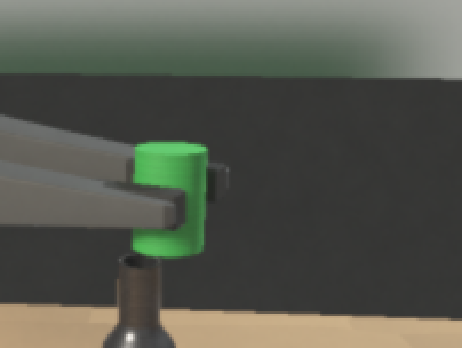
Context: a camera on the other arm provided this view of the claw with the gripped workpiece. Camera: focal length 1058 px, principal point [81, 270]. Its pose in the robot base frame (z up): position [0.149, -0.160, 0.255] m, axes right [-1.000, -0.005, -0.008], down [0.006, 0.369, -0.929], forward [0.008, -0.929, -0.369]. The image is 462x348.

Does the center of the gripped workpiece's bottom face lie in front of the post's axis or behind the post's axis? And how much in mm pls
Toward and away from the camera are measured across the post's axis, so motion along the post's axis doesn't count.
2 mm in front

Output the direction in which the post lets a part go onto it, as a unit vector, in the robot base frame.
[0.00, 0.00, -1.00]

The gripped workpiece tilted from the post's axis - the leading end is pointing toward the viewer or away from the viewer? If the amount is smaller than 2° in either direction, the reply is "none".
Toward

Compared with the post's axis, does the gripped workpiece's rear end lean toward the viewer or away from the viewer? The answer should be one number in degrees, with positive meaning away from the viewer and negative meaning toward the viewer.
+6.0

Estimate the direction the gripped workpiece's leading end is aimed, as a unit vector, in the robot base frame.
[0.02, 0.10, -0.99]

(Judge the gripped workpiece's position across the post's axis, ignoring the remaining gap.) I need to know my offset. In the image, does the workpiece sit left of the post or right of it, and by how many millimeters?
Right of it, 6 mm

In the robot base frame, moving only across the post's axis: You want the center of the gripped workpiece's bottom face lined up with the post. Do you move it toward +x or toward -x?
+x
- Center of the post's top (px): [140, 260]
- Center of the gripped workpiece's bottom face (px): [167, 248]
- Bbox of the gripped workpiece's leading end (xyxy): [132, 239, 202, 257]
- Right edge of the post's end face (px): [161, 261]
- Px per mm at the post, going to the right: 4.3
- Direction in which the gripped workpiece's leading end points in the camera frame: [-0.01, 0.96, 0.27]
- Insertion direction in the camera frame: [0.01, 0.93, 0.37]
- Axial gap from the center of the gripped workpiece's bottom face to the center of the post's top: 4 mm
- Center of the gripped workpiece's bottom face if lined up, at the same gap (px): [140, 245]
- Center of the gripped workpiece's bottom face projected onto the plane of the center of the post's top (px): [167, 264]
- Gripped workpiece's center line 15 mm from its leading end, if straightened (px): [169, 185]
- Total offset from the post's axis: 7 mm
